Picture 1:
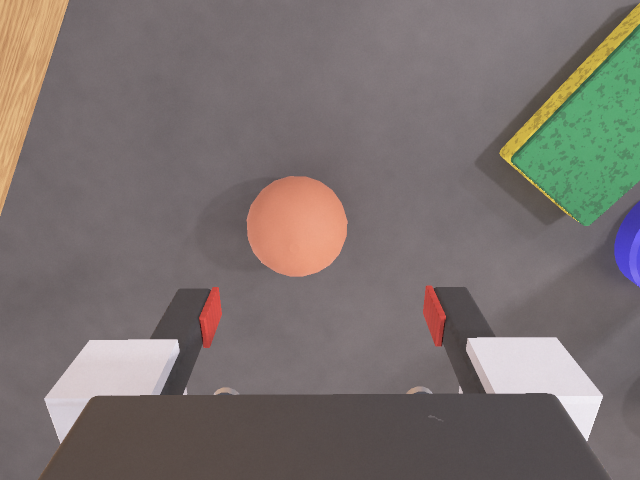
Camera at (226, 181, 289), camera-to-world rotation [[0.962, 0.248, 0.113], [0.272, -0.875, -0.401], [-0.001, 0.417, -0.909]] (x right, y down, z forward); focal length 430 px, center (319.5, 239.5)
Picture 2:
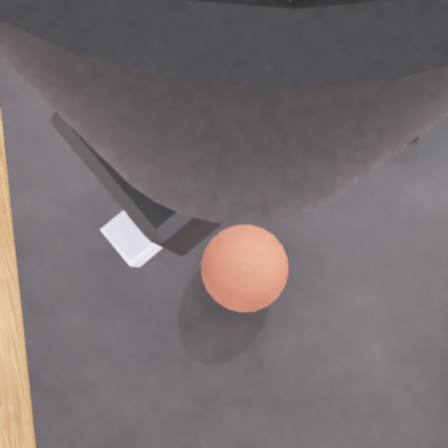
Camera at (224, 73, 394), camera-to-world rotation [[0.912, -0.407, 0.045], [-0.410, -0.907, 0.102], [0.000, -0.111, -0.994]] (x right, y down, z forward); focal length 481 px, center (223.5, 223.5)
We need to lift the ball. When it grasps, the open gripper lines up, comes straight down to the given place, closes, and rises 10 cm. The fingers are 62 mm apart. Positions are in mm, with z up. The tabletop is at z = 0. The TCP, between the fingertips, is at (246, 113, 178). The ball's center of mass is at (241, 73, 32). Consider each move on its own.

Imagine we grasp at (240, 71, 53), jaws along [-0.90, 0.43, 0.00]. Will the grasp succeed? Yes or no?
No

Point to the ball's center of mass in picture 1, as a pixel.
(297, 226)

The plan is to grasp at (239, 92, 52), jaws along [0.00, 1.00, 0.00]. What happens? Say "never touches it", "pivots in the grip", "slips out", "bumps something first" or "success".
bumps something first

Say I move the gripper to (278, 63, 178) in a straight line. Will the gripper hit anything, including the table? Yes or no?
No

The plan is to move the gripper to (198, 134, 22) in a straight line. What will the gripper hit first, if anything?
Nothing
